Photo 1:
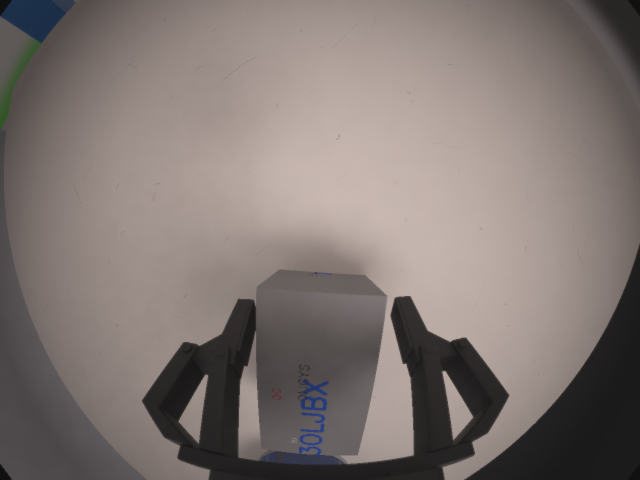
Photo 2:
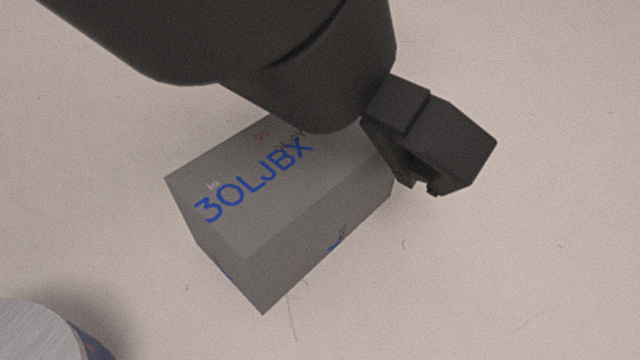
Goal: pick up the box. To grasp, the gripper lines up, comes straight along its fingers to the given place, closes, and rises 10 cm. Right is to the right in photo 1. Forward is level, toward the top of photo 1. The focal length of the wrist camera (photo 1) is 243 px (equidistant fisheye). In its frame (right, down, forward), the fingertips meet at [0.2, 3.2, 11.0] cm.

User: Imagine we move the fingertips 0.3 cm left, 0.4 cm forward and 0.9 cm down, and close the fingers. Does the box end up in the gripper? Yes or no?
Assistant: Yes

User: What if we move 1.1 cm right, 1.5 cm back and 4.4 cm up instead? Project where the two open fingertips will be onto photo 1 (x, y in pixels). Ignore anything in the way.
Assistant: [257, 388] and [449, 377]

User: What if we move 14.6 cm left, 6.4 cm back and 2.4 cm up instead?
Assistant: [74, 374] and [130, 402]
